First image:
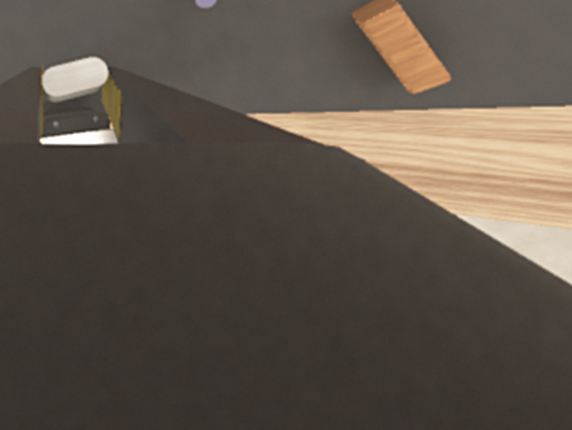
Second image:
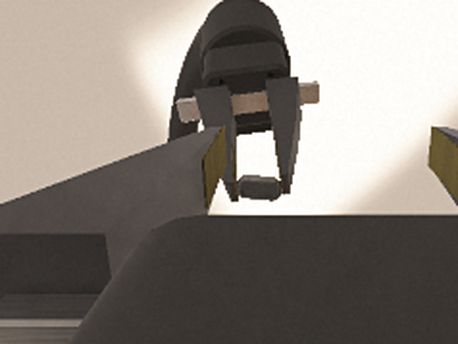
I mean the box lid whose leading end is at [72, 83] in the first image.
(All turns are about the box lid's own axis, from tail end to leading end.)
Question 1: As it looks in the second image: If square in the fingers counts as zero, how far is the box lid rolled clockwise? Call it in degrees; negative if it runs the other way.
15

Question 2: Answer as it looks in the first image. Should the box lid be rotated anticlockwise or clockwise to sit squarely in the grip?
clockwise

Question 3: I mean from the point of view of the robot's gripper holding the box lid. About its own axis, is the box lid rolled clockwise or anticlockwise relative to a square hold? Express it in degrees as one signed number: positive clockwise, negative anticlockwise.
-15
